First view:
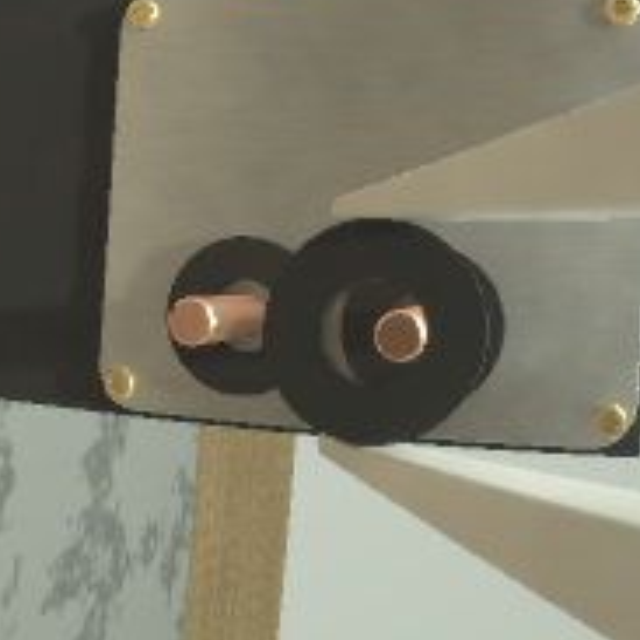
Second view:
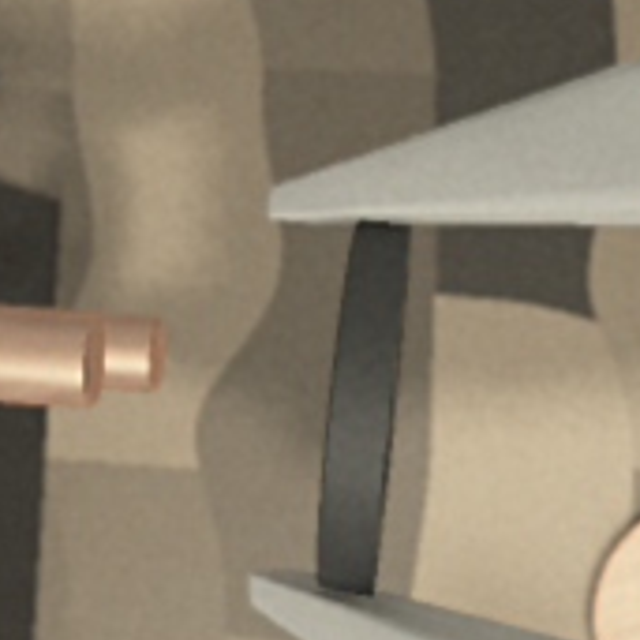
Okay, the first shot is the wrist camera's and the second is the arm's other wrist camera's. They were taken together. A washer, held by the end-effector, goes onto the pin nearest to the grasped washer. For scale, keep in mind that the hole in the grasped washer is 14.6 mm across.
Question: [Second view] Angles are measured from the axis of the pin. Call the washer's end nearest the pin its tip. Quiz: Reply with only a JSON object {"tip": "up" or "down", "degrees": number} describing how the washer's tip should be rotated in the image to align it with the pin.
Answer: {"tip": "down", "degrees": 3}
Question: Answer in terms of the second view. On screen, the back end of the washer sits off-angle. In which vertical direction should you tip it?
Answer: Up
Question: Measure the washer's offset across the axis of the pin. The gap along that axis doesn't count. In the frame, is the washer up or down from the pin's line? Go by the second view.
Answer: It's down from the line in the frame.
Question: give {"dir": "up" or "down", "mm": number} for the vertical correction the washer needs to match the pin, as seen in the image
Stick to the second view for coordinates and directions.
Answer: {"dir": "up", "mm": 1.5}
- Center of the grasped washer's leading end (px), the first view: (377, 332)
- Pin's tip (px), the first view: (399, 336)
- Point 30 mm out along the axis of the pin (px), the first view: (369, 347)
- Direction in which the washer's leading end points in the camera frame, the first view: [0.38, 0.17, 0.91]
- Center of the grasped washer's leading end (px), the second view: (338, 400)
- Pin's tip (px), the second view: (97, 362)
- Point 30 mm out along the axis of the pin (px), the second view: (451, 391)
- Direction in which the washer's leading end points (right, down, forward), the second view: [-0.95, -0.10, 0.30]
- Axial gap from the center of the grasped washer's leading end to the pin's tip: 20.9 mm
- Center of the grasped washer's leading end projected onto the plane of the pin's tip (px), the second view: (97, 380)
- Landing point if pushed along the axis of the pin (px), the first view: (397, 326)
